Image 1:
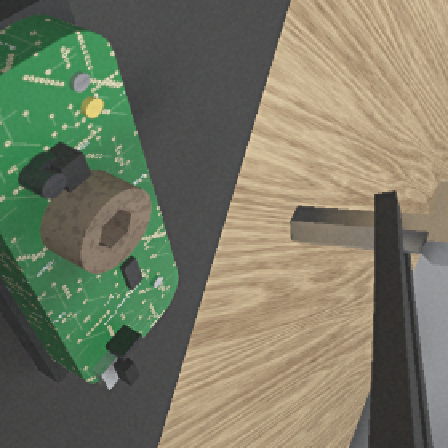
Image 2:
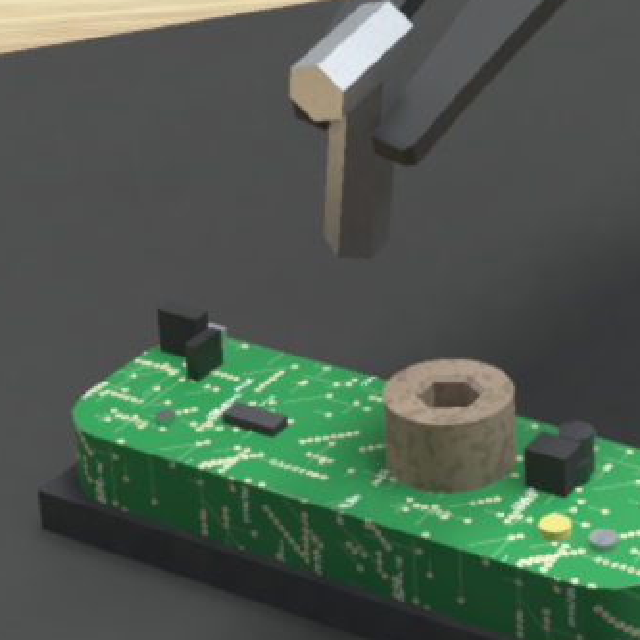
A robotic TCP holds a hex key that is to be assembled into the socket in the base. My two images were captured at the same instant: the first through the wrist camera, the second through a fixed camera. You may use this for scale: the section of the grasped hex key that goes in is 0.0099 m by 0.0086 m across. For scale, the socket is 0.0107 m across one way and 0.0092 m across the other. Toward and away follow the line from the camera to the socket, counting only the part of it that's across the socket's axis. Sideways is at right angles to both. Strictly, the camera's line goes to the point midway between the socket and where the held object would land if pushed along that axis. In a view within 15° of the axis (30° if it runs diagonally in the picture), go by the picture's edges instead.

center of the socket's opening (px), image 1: (118, 230)
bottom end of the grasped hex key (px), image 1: (296, 224)
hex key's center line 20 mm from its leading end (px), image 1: (370, 230)
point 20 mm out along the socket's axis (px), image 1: (183, 263)
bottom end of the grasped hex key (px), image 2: (355, 241)
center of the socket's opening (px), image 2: (448, 391)
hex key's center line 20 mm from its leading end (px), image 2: (362, 142)
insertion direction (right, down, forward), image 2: [0.03, 0.93, 0.36]
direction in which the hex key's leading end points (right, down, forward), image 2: [-0.09, 0.79, 0.61]
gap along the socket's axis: 0.037 m
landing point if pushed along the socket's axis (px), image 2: (367, 452)
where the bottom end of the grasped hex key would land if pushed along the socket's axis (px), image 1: (181, 172)
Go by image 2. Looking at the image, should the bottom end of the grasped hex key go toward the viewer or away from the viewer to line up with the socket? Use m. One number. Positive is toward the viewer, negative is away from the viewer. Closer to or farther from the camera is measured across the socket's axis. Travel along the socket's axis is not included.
-0.018
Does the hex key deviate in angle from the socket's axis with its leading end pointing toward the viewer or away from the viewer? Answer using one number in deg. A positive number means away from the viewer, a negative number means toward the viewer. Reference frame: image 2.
17
